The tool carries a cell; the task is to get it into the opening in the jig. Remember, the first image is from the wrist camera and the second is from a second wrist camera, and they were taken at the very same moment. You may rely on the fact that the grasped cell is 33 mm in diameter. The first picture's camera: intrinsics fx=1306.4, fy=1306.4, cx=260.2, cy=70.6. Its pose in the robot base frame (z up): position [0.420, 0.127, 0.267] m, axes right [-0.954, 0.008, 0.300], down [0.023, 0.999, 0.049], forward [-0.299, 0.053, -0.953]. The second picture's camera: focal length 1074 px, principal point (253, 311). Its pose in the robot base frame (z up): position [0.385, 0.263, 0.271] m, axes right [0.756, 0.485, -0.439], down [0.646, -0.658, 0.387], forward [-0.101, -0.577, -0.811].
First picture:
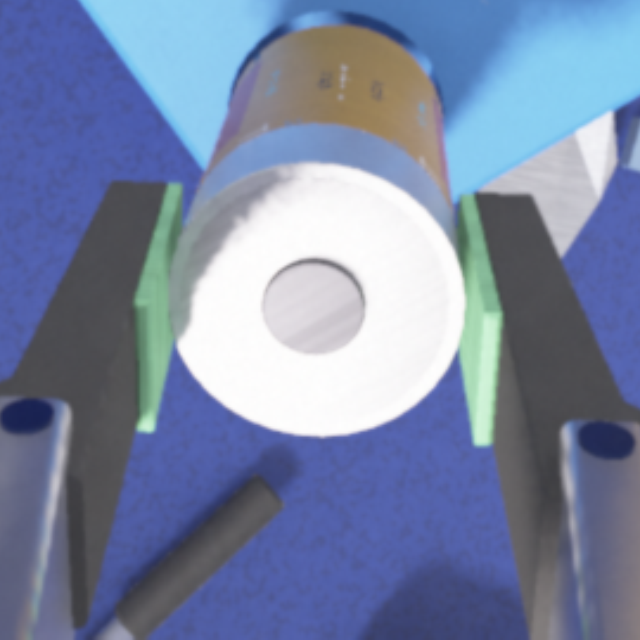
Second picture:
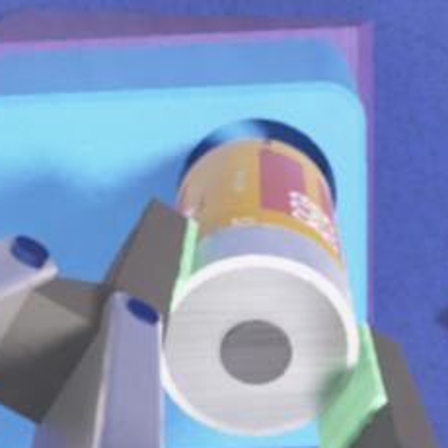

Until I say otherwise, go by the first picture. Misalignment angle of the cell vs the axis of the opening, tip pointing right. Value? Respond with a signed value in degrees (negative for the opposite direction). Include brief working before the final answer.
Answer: Tip at (334, 127)
50 mm back along its center line: (318, 262)
If it were straight, that would be at (332, 272)
The difference has a component of 13.6 px left
At about 8.48 px/mm, that's 13.6 / 8.48 = 1.6 mm
Its tail end leans asin(1.6 / 50) = 2° that way, so its tip points right
Final answer: 2
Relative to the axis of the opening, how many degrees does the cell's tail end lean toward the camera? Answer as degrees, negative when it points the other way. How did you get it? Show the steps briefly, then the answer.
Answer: If it were straight, the cell would be seen about 20° from end-on
It's seen about 19° from end-on
Its tail end leans 20 - 19 = 1° toward the camera, so its tip points away from the camera
Final answer: 1
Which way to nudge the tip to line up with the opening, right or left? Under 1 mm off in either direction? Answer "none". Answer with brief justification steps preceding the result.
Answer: Tip at (334, 127), opening at (335, 115)
Gap along the axis ≈ 8.4 mm
Pushed straight in, it lands at (335, 109)
Its miss has a component of 0.0 px right
Scale that way ≈ 6.23 px/mm
Offset = 0.0 / 6.23 = 0.0 mm
Final answer: none
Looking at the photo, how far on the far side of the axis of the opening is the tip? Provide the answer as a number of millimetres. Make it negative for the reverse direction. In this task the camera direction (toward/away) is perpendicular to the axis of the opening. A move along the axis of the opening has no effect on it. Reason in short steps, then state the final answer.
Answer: The first picture: tip at (334, 127), opening at (335, 115)
The second picture: tip at (254, 213), opening at (257, 196)
Let g be the gap along the axis, d the offset away from the first picture's camera, and s the offset to the right in the first picture
s ≈ 0.0 mm
In the first picture it looks 1.8 mm out along the axis: 0.33 g + 0.94 d = 1.8
In the second picture it looks 3.5 mm out along the axis: 0.31 g - 0.82 d - 0.48 s = 3.5
Solving: g = 8.5 mm, d = -1.1 mm
Final answer: -1.1
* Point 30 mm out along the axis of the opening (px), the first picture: (333, 187)
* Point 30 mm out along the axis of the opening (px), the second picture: (255, 245)
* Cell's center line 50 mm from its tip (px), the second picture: (255, 319)
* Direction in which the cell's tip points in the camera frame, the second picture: [0.00, -0.44, 0.90]
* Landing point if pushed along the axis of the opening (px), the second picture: (254, 200)
